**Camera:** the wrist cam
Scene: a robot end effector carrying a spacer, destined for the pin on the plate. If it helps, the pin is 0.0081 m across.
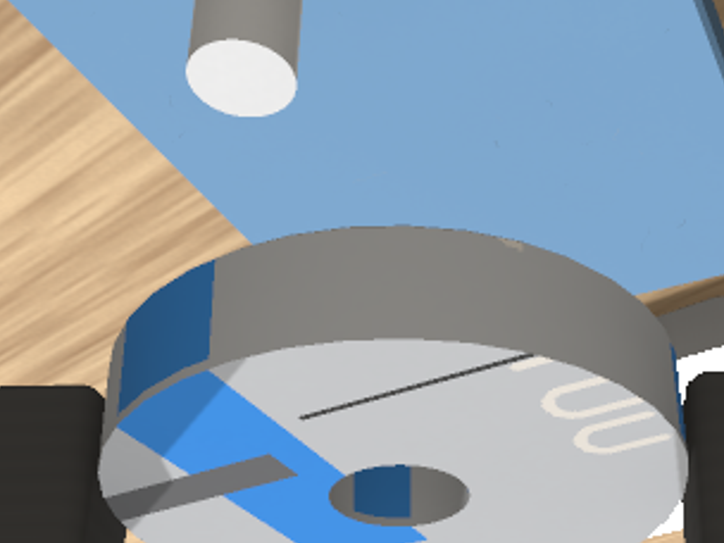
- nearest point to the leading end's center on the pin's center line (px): (214, 360)
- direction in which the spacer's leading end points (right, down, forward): [-0.04, -0.90, 0.42]
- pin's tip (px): (241, 79)
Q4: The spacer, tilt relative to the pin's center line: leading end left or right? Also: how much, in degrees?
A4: left, 2 degrees
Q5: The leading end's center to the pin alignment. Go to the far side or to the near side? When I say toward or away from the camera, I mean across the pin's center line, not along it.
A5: near side
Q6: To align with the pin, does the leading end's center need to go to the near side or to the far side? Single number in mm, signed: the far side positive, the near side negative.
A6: -3.0
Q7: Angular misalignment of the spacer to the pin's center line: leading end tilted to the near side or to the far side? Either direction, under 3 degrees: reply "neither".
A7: neither
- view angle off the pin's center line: 48 degrees
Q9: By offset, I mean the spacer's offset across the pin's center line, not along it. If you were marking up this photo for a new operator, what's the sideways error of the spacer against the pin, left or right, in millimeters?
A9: Right, 12.6 mm
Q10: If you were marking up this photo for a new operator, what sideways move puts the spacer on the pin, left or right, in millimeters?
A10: Left, 12.6 mm
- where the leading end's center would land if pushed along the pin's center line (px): (407, 126)
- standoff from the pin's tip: 24.2 mm
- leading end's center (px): (398, 397)
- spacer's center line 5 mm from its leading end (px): (399, 460)
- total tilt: 2 degrees
